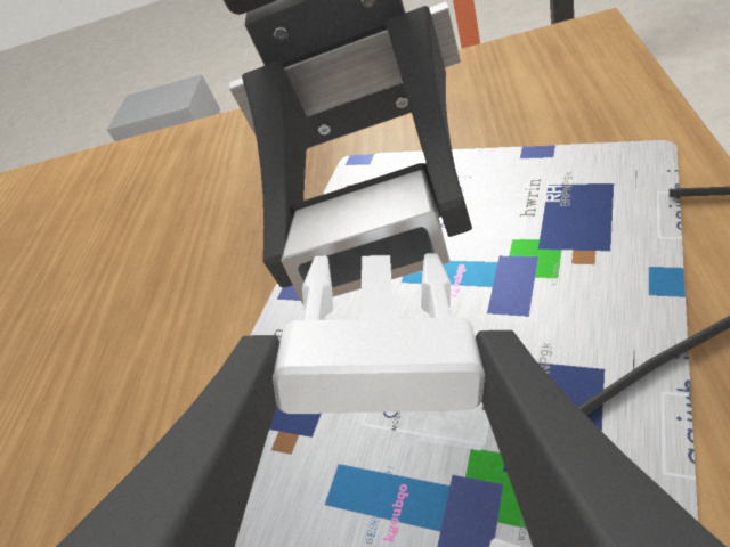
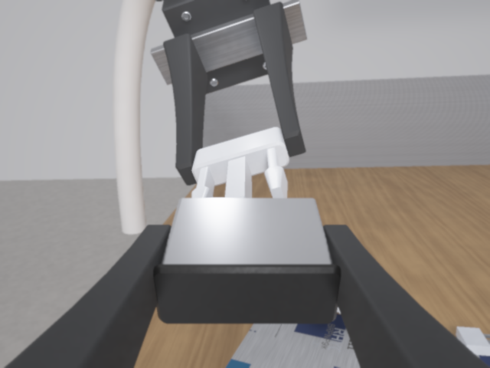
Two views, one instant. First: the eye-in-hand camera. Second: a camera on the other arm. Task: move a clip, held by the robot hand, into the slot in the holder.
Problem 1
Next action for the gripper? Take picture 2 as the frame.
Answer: Roll the clip 18° anticlockwise, as seen from its rear end. Shift the clip 3 mm to the right. Then guide it straight in.
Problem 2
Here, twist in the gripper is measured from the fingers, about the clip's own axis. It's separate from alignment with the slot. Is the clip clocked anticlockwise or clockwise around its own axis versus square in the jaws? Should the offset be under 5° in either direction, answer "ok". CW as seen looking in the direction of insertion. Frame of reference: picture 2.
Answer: ok
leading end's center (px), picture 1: (376, 269)
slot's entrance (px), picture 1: (365, 261)
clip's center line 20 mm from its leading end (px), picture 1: (377, 318)
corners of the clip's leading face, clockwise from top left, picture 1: (314, 256), (438, 253), (437, 282), (316, 284)
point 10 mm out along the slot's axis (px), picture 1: (365, 282)
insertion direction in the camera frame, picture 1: [0.00, -0.48, 0.87]
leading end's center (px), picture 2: (238, 209)
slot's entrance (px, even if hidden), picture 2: (247, 218)
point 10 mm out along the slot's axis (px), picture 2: (247, 199)
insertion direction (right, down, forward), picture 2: [0.00, 0.50, -0.87]
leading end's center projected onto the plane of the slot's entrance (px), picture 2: (238, 219)
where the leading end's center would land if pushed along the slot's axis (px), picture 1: (376, 258)
